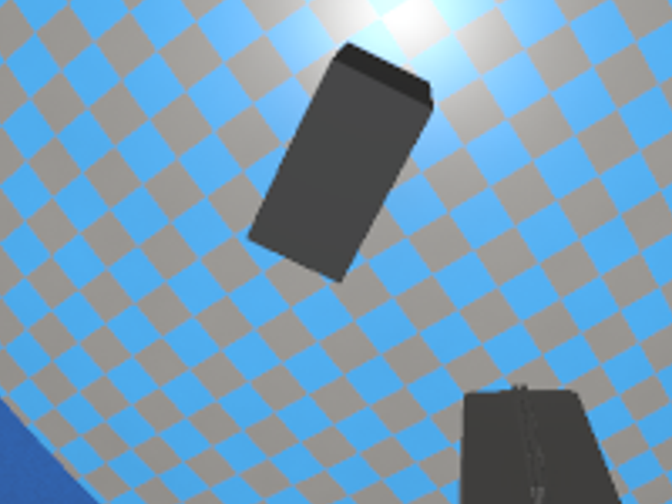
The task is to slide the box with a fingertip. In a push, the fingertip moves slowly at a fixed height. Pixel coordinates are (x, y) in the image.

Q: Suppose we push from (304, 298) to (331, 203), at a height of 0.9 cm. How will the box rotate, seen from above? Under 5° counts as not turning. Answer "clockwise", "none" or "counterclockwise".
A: none
